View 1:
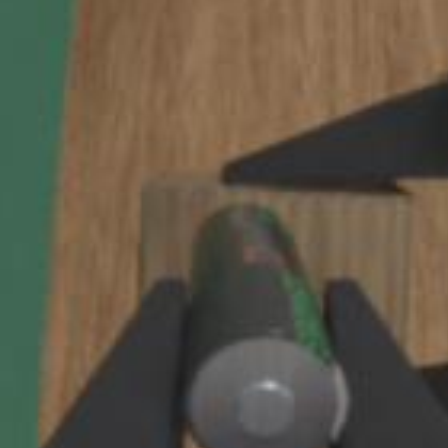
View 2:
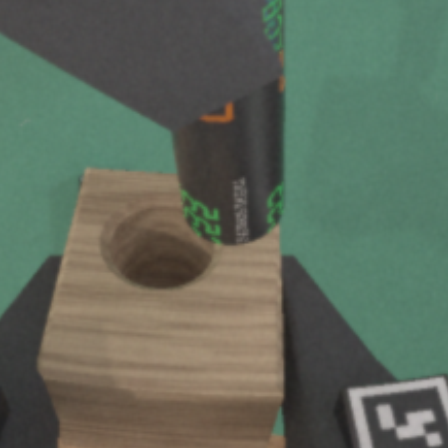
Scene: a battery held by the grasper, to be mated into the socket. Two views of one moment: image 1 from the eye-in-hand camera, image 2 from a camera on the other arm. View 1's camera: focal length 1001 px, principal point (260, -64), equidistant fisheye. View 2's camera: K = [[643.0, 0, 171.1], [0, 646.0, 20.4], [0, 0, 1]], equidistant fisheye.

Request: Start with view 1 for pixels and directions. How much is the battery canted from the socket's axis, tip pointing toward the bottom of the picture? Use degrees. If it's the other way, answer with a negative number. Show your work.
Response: Tip at (243, 253)
50 mm back along its center line: (258, 357)
If it were straight, that would be at (243, 321)
The difference has a component of 37.3 px toward the bottom of the picture
At about 7.61 px/mm, that's 37.3 / 7.61 = 4.9 mm
Its back end leans asin(4.9 / 50) = 6° that way, so its tip points toward the top of the picture
=> -6
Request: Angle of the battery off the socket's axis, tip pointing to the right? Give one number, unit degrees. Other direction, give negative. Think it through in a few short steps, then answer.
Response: Tip at (243, 253)
50 mm back along its center line: (258, 357)
If it were straight, that would be at (243, 321)
The difference has a component of 14.7 px to the right
At about 8.09 px/mm, that's 14.7 / 8.09 = 1.8 mm
Its back end leans asin(1.8 / 50) = 2° that way, so its tip points to the left
=> -2
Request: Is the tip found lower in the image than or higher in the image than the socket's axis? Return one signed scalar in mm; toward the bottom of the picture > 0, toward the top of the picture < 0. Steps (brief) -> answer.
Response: Tip at (243, 253), socket at (240, 312)
Gap along the axis ≈ 11.2 mm
Pushed straight in, it lands at (243, 243)
Its miss has a component of 69.0 px toward the top of the picture
Scale that way ≈ 5.23 px/mm
Offset = 69.0 / 5.23 = 13.2 mm
=> -13.2
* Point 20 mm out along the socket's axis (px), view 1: (239, 339)
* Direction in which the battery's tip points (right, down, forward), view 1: [-0.05, 0.05, 1.00]
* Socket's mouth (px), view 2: (162, 239)
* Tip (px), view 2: (233, 205)
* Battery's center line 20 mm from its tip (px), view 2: (227, 126)
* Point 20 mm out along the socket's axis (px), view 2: (159, 168)
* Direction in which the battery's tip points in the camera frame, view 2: [0.11, 0.82, 0.56]
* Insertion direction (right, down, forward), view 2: [0.01, 0.84, 0.54]
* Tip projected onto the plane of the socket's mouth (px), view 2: (230, 243)
